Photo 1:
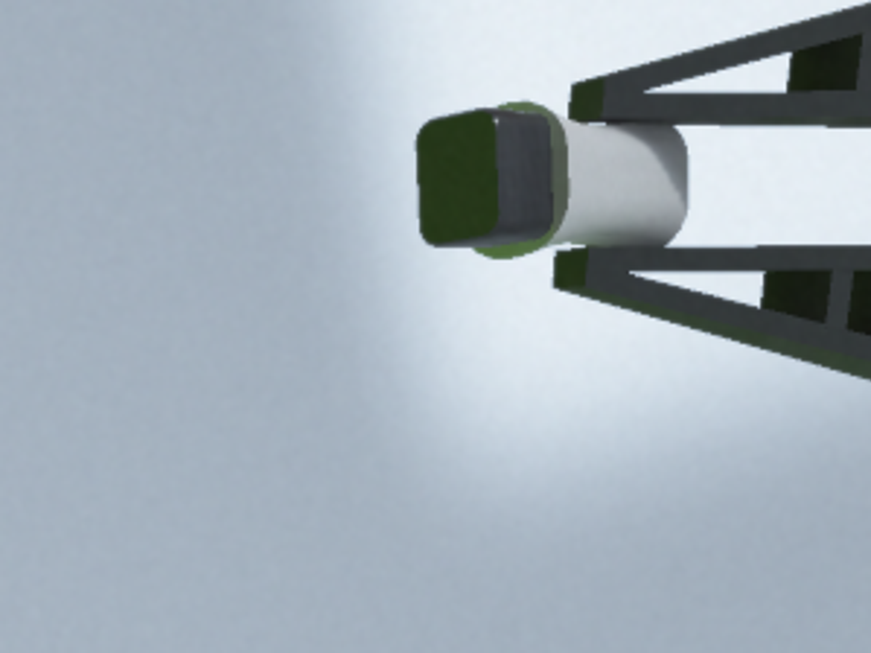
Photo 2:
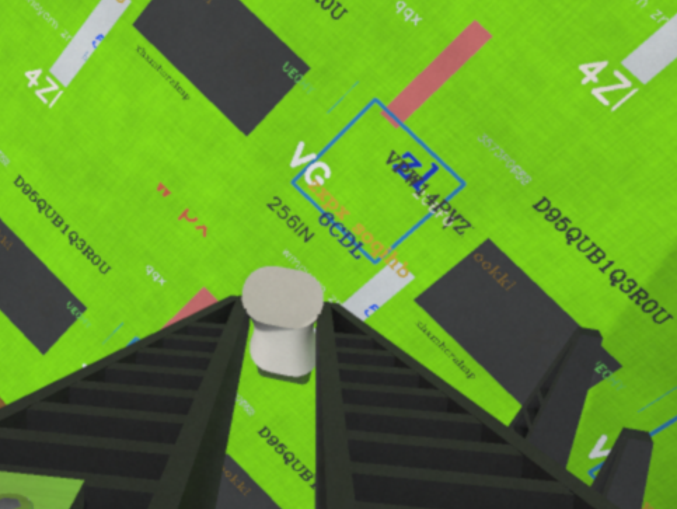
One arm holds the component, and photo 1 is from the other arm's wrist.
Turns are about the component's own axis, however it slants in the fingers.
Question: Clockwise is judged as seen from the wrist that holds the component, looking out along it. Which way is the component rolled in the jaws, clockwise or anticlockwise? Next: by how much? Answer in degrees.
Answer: clockwise, 7°
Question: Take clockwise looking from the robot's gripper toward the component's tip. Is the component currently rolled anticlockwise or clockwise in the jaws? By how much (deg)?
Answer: clockwise, 7°
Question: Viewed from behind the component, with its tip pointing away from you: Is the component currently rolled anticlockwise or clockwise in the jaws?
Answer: clockwise
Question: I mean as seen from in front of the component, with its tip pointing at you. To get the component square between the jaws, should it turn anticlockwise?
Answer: no
